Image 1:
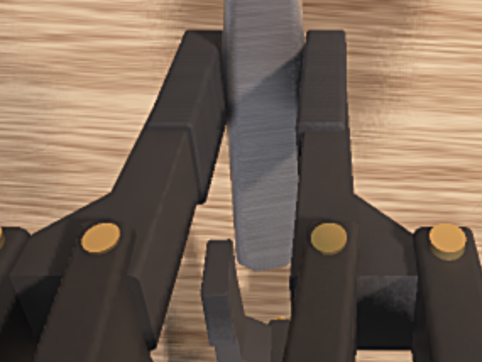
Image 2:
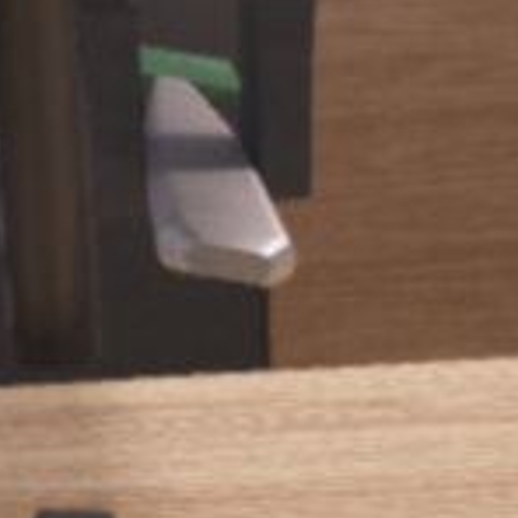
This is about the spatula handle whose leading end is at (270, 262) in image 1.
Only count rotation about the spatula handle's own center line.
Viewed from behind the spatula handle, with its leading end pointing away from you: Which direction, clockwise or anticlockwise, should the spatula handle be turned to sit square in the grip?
Clockwise
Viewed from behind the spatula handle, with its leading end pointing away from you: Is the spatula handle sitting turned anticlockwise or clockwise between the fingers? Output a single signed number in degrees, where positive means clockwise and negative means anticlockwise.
-14.1
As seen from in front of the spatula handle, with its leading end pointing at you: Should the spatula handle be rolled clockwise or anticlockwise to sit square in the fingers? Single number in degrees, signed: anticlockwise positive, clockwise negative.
14.1
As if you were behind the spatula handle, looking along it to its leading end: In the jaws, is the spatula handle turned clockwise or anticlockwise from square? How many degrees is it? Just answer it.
14.1° anticlockwise
